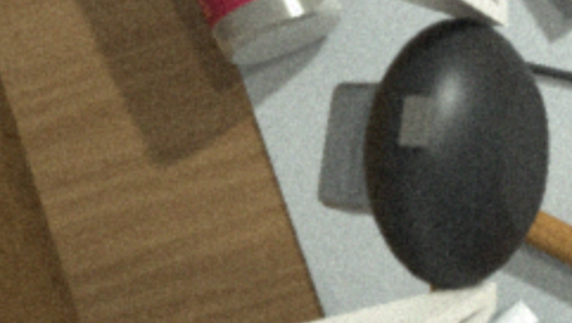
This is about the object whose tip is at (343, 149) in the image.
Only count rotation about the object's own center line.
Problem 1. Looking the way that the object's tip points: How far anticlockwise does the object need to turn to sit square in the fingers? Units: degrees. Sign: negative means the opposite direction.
11.0
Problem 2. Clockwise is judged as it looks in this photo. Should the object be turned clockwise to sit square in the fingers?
No
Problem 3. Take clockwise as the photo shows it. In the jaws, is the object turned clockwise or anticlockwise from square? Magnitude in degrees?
11.0 degrees clockwise
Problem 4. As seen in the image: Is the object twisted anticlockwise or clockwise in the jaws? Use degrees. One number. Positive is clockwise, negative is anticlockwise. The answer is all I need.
11.0
